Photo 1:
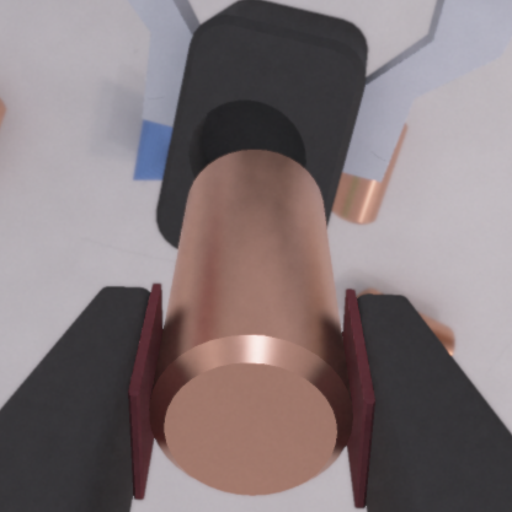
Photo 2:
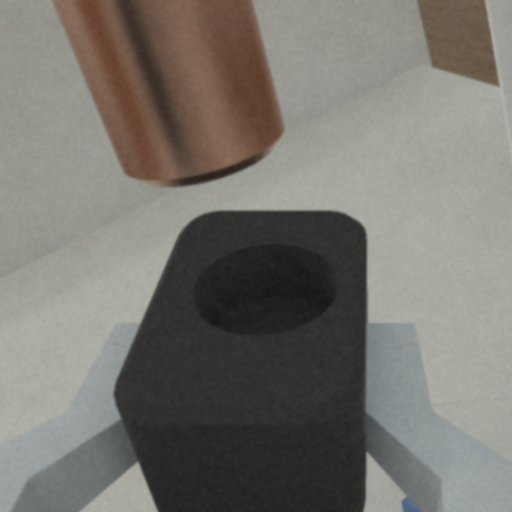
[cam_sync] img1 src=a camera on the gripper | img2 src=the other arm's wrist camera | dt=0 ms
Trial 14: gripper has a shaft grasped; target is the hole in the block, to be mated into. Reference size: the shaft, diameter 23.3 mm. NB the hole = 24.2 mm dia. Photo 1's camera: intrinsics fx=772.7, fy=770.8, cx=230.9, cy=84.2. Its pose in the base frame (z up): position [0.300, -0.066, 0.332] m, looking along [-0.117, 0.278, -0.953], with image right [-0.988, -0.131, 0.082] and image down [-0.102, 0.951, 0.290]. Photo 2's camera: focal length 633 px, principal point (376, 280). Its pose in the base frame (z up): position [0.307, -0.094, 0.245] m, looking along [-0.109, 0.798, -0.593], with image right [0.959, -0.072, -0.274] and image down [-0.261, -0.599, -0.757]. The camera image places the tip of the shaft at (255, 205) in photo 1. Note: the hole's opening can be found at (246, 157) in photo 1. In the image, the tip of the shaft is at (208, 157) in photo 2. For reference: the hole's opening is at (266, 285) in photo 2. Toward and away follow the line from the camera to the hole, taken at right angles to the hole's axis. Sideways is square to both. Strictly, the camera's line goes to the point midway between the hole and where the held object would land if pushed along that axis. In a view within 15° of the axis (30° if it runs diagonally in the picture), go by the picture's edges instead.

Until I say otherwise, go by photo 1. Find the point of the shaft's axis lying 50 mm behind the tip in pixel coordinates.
(250, 430)

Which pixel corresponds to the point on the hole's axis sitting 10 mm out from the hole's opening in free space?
(238, 173)

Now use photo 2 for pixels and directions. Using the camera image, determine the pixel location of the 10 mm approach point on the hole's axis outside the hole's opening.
(259, 236)

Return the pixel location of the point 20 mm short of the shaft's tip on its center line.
(159, 9)

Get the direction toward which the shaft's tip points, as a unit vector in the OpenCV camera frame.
[0.17, 0.83, 0.53]

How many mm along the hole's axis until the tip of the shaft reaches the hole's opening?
24 mm

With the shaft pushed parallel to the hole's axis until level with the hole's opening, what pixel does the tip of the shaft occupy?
(232, 288)

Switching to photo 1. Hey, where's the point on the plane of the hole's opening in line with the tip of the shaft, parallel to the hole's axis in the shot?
(273, 161)

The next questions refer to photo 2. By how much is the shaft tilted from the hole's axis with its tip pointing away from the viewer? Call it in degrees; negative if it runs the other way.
-8

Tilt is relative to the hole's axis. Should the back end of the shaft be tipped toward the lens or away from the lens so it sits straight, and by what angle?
Toward the lens, 8°

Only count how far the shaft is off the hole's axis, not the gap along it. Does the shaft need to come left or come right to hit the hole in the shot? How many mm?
Right, 5 mm

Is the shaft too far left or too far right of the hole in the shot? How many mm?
Left, 5 mm

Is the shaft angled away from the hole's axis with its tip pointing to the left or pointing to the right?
Right

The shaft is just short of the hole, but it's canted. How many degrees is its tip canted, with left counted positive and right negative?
-8°
